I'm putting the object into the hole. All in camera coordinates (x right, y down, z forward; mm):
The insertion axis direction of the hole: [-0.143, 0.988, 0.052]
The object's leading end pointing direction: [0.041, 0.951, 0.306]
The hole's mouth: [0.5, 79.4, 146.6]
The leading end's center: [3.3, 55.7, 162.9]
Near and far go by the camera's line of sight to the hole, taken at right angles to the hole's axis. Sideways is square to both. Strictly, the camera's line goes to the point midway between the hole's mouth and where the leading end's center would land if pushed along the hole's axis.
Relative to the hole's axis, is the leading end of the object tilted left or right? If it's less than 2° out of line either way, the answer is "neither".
right

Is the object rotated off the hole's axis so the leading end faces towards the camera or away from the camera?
away

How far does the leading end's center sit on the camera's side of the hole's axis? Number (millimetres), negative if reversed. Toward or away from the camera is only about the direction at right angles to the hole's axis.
-17

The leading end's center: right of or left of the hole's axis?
left
